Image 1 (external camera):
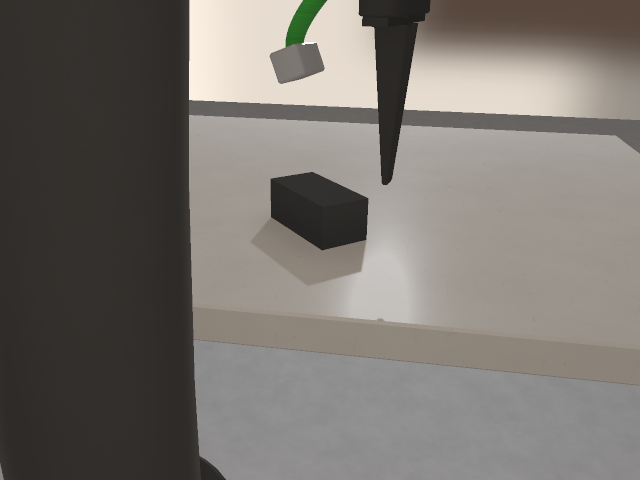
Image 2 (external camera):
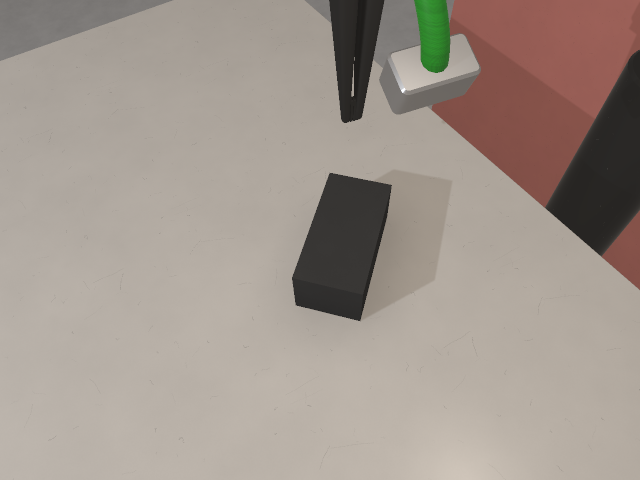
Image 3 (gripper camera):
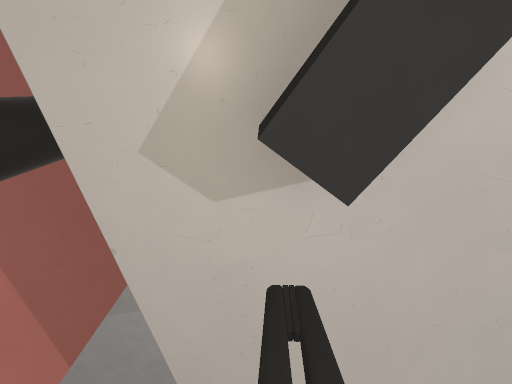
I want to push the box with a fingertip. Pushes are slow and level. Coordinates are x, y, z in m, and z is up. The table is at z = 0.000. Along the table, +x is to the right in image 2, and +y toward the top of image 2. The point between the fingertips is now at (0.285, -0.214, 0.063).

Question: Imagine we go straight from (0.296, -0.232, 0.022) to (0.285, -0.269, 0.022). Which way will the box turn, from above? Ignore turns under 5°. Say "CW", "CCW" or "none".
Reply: none
